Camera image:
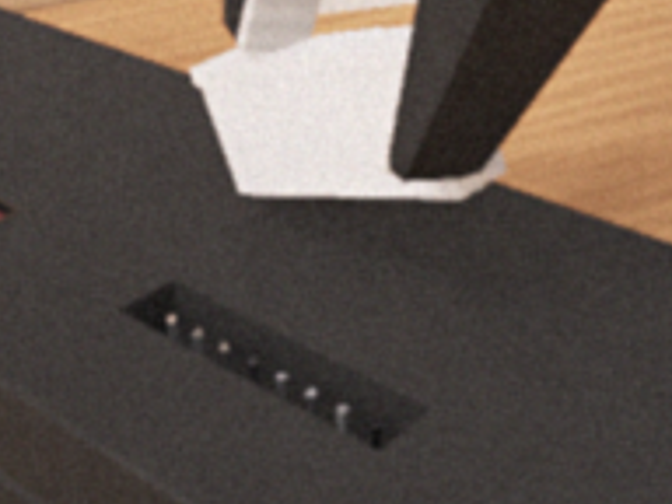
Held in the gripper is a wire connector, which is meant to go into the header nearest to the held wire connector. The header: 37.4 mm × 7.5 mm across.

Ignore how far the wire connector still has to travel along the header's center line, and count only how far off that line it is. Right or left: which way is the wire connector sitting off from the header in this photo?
right
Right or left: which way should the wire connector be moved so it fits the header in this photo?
left
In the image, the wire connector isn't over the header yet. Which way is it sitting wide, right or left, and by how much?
Right, 11.7 mm
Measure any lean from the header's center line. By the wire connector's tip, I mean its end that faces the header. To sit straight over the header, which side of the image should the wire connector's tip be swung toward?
Left
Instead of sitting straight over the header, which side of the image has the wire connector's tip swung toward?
Right
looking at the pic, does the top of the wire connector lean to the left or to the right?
left
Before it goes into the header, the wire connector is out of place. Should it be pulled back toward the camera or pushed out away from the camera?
Pulled back
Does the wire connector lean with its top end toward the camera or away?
away
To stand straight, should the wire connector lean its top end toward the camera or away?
toward
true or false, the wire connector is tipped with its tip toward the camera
true
